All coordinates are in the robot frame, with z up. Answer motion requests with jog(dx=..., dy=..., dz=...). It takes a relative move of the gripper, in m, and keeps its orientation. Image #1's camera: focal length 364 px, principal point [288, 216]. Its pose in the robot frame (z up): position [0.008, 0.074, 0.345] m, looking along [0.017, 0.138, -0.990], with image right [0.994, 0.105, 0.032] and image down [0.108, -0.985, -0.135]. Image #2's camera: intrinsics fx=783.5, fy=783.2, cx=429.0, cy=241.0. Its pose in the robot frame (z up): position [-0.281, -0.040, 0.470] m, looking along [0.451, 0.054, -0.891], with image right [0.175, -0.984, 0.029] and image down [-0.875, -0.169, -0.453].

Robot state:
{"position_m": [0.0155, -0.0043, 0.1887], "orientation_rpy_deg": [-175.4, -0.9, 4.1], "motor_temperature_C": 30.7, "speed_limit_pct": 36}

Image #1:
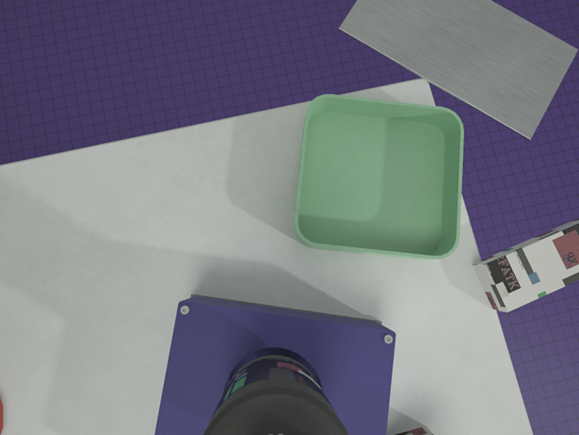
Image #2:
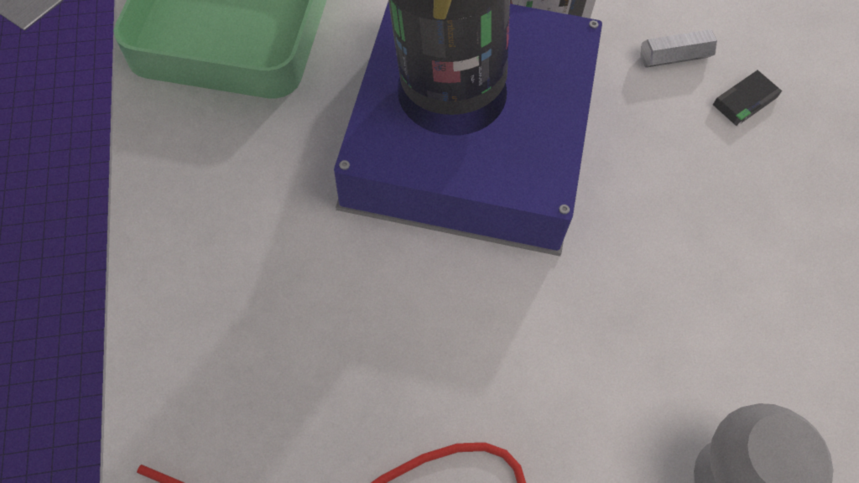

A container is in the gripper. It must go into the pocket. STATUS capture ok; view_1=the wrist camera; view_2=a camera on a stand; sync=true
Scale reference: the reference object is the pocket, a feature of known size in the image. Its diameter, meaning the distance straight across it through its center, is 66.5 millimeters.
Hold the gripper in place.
jog(dx=0.0000, dy=0.0000, dz=0.0000)
